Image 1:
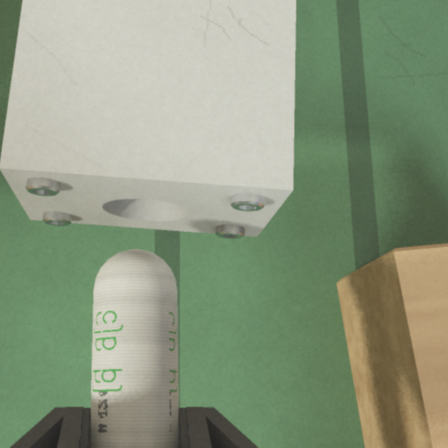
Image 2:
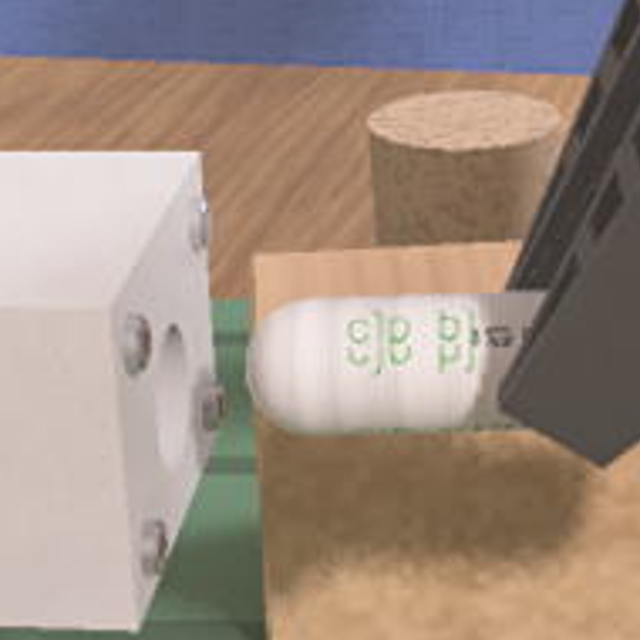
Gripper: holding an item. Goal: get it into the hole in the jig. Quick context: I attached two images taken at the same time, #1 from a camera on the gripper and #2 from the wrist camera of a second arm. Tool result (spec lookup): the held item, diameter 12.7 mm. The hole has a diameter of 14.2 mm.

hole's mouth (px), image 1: (145, 210)
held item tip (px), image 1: (135, 250)
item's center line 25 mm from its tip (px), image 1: (134, 421)
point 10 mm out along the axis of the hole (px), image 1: (141, 271)
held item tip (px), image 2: (246, 369)
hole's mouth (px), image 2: (172, 398)
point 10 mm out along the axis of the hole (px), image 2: (277, 400)
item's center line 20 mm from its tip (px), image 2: (463, 363)
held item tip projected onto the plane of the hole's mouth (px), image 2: (167, 367)
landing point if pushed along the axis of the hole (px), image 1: (139, 204)
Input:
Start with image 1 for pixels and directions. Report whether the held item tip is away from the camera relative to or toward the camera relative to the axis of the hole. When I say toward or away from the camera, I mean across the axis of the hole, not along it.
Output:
toward
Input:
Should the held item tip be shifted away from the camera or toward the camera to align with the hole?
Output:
away
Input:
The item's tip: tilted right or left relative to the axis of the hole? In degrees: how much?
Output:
left, 4 deg
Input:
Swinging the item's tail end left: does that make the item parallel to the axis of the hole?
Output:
yes
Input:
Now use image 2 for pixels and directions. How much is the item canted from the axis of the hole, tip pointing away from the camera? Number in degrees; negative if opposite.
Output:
-3
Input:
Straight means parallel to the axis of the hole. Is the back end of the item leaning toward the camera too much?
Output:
No
